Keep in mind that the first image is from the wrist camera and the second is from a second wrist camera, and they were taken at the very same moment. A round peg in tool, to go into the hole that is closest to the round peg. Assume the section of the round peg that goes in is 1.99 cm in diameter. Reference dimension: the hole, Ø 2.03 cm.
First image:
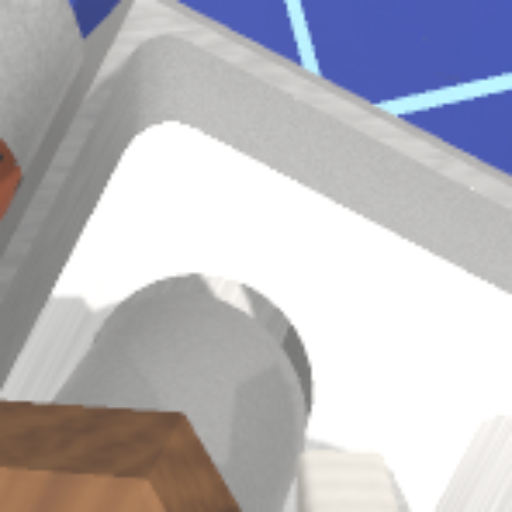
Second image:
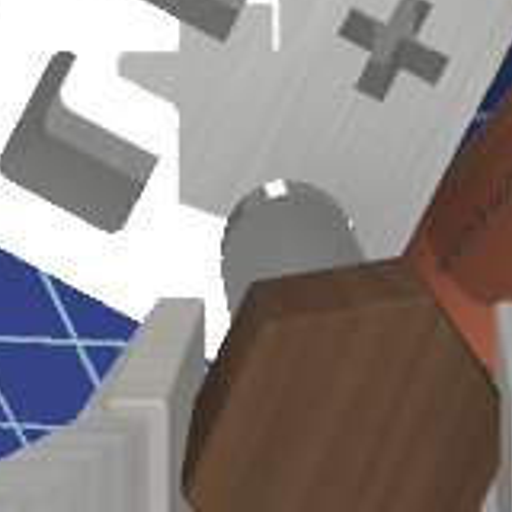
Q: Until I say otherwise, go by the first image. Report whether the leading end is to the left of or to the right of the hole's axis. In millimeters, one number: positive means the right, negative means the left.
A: -0.1
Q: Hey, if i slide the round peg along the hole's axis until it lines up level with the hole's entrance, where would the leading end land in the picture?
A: (197, 388)
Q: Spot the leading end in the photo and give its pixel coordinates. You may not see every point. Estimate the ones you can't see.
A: (197, 399)
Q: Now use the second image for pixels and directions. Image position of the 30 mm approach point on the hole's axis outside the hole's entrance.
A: (261, 355)
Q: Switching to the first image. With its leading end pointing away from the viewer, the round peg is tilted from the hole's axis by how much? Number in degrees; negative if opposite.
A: 1.9
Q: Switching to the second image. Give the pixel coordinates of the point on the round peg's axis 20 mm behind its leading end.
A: (310, 323)
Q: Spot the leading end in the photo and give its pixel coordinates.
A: (287, 255)
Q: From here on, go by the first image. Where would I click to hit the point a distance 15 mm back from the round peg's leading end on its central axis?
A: (154, 479)
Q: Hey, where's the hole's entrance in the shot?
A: (197, 388)
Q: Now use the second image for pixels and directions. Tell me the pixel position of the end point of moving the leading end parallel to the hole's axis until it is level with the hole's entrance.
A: (289, 248)
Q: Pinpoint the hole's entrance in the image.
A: (288, 248)
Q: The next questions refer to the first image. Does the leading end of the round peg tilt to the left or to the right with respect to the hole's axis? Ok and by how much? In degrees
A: 14.8° right
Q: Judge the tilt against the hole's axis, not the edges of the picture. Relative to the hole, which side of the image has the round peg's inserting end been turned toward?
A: Right
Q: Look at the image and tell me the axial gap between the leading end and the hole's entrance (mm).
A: 2.2
